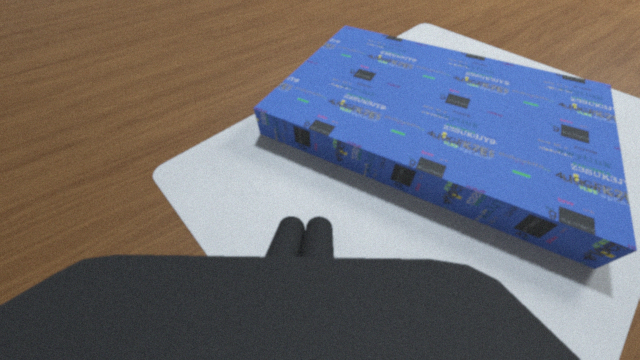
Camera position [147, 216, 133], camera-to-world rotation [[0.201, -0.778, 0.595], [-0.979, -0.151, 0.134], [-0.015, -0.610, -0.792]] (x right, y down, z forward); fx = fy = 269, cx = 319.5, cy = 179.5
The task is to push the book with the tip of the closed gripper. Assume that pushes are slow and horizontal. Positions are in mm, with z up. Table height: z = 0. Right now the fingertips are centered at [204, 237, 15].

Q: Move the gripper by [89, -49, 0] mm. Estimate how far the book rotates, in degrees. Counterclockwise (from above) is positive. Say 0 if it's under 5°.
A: 0

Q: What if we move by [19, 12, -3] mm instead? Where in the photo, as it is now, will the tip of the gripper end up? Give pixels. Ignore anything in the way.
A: [292, 199]
